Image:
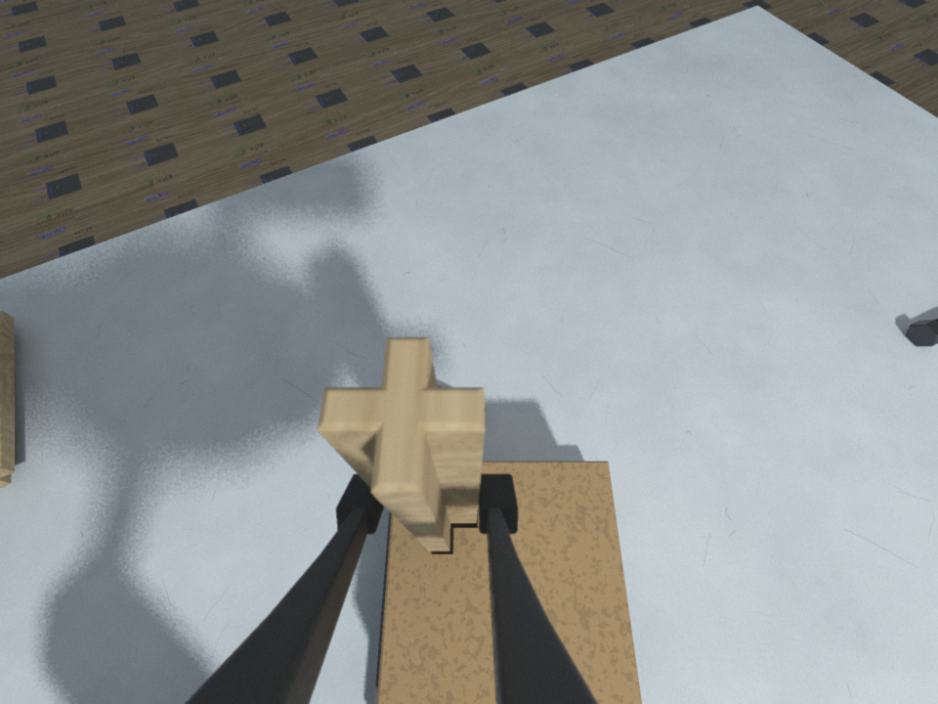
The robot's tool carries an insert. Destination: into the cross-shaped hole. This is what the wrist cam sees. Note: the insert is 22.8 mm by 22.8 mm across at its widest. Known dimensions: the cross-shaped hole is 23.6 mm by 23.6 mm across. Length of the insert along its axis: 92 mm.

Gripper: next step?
It's lined up and straight, so guide it straight in.
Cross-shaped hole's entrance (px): (443, 516)
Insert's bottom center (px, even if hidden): (440, 512)
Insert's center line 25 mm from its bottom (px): (435, 497)
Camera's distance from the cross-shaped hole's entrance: 16.3 cm
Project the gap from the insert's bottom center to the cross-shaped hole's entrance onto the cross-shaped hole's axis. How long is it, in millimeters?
Hard to tell when looking along the axis: probably 0 to 17 mm. A look from the side would help.
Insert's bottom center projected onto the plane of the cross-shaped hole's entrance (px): (442, 517)
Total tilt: 0.2 degrees
